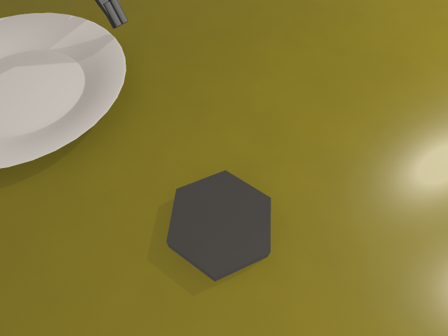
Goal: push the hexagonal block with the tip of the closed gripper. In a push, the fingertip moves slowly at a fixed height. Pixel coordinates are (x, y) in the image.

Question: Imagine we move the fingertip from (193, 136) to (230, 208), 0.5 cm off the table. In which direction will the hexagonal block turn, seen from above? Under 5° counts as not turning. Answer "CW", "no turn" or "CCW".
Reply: CW
